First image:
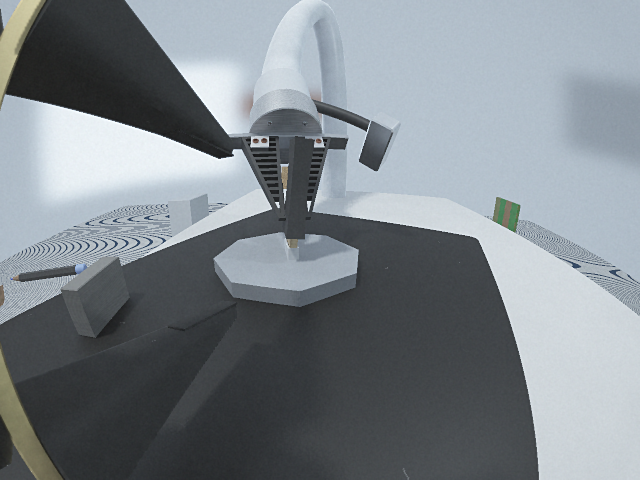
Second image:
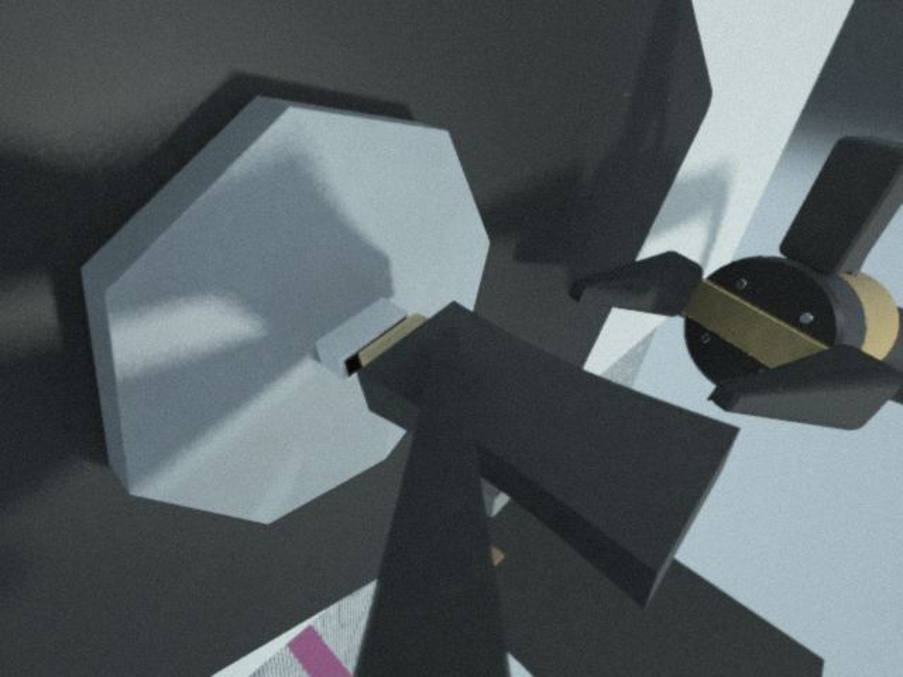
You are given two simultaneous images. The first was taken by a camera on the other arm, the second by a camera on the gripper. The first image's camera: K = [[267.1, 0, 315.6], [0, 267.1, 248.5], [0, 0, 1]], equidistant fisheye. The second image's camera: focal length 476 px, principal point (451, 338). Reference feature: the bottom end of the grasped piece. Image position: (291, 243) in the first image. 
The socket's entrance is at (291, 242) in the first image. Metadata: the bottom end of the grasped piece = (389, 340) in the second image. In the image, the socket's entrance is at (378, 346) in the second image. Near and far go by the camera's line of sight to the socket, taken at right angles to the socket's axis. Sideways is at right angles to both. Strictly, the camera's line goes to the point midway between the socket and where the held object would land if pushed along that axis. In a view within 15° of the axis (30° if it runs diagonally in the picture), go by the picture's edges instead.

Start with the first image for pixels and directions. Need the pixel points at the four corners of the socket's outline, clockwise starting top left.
(286, 238), (293, 238), (297, 246), (289, 247)
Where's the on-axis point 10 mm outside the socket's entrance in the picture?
(291, 230)
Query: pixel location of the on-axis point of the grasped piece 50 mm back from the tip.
(297, 181)
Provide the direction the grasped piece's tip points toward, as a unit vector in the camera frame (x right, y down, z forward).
[-0.11, 0.94, 0.33]
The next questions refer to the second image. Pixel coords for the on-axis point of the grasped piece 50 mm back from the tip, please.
(541, 426)
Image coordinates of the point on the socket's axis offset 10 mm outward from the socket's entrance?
(403, 363)
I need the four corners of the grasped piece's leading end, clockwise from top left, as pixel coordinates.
(358, 353), (414, 313), (417, 328), (363, 368)
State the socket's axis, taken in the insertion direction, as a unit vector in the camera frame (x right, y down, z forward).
[-0.74, -0.43, 0.51]
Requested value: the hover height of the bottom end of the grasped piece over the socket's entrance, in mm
0.5 mm
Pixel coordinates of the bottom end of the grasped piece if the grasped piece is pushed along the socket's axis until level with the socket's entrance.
(388, 339)
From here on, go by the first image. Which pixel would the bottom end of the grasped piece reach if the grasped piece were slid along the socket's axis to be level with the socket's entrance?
(291, 244)
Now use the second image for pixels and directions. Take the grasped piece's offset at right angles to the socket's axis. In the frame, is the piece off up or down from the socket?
up
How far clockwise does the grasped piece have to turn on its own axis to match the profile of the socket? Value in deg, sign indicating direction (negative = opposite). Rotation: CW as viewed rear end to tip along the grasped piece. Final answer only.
0
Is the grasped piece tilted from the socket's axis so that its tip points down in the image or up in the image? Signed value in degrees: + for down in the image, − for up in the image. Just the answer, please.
2
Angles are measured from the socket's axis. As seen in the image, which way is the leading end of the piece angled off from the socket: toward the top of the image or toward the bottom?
bottom
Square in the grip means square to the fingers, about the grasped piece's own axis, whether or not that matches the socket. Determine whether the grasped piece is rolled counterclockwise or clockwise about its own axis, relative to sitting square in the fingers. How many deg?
0°
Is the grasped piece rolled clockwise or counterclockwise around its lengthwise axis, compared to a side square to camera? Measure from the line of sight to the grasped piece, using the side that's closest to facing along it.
Clockwise
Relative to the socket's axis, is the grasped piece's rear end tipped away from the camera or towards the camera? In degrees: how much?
Towards, 4°
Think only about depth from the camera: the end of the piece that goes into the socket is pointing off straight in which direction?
Away from the camera
